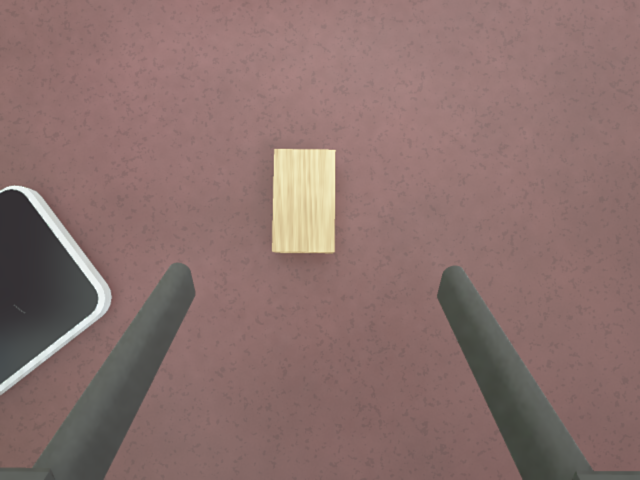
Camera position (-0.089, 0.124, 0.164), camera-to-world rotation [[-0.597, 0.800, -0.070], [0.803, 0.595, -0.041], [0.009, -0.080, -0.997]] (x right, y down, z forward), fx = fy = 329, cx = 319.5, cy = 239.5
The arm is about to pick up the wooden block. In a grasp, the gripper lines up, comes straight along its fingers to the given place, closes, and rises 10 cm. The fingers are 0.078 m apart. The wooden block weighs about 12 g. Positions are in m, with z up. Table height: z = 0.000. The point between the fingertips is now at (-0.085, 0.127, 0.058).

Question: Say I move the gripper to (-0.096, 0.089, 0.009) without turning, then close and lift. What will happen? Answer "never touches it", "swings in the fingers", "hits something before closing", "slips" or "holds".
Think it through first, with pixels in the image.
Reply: Open fingertips: (185, 208) and (349, 210)
Their height above the table: 0.009 m
Way in: clear.
The fingers overlap it by 0.012 m from their tips.
Width at the pads: 0.028 m
Once gripped, the pads press on it head-on.
Weight: about 12 g
Center of mass: (304, 202)
The pads can hold that.
Answer: holds
